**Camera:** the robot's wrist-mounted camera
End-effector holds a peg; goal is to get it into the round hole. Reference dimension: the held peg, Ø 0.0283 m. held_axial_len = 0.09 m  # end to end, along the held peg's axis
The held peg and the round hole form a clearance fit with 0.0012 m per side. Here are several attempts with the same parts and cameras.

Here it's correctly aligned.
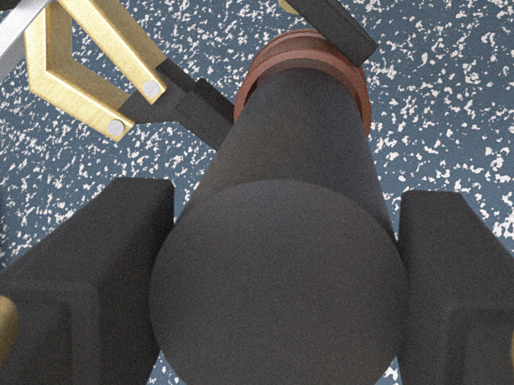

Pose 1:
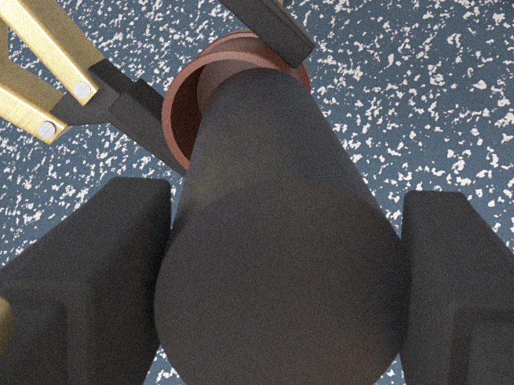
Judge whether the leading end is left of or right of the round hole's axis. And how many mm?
right, 7.9 mm

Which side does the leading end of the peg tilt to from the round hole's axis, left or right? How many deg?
left, 7°

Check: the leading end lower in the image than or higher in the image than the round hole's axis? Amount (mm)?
lower, 0.1 mm

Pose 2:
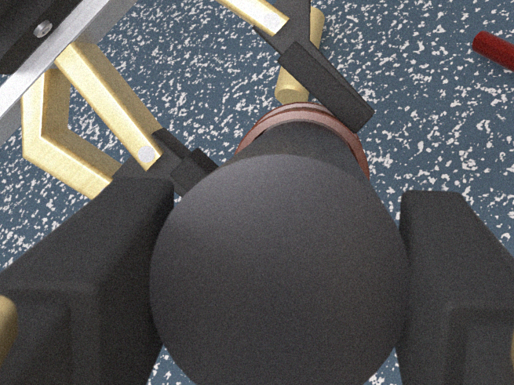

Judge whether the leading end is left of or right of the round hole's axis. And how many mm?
right, 0.1 mm

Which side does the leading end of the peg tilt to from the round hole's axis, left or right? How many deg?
0°

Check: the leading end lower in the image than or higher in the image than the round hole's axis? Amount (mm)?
higher, 0.7 mm

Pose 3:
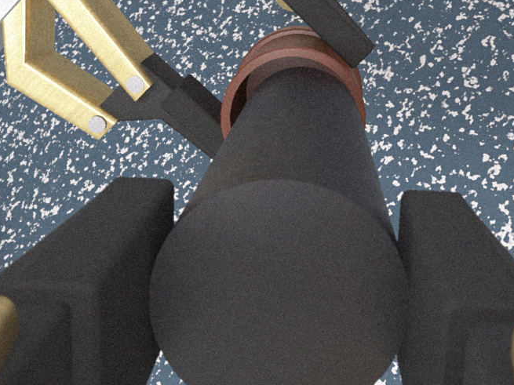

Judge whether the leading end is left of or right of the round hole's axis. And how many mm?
right, 2.1 mm

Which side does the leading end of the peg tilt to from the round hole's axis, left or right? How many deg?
0°

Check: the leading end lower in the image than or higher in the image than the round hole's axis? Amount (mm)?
lower, 1.2 mm

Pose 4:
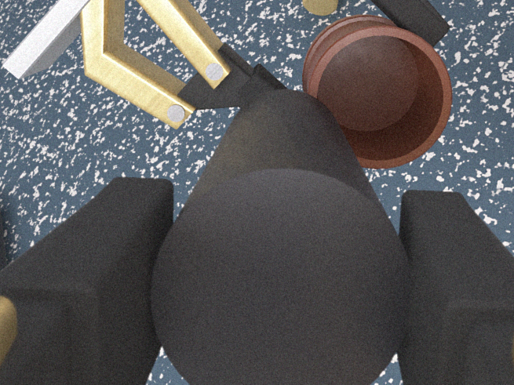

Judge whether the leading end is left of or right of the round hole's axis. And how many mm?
left, 23.1 mm

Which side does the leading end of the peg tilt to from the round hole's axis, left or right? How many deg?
left, 2°

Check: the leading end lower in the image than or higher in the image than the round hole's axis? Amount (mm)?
lower, 11.6 mm

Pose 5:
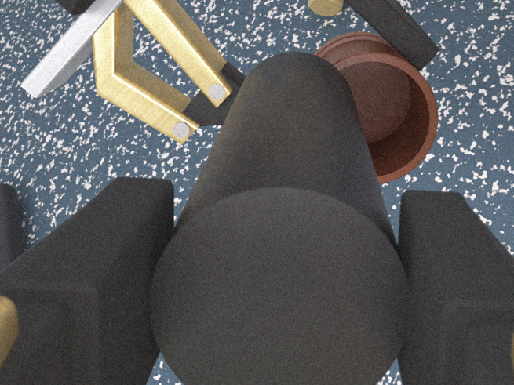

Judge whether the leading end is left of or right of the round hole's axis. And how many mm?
left, 18.9 mm

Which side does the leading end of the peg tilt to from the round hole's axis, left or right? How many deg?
left, 1°

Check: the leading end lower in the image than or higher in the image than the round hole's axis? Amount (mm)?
higher, 5.0 mm

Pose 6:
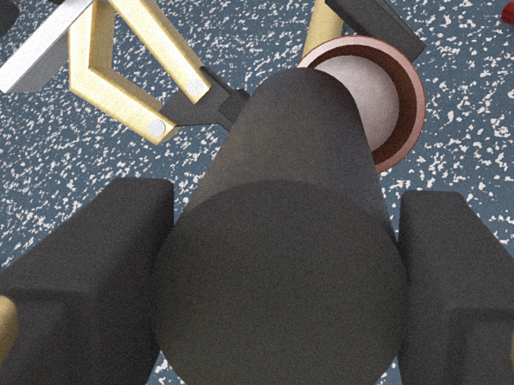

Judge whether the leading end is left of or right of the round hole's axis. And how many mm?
left, 12.9 mm

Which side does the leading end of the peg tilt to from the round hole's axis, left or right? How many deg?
0°

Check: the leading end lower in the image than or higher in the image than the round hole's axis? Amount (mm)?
lower, 4.5 mm

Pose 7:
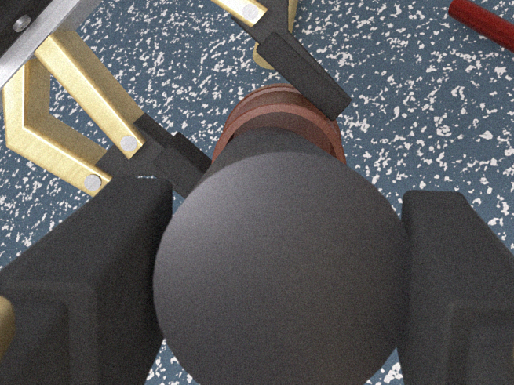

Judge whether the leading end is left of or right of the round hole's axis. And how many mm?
left, 2.2 mm

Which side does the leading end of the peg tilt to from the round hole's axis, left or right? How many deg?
left, 3°

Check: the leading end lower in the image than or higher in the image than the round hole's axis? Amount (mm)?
lower, 1.2 mm
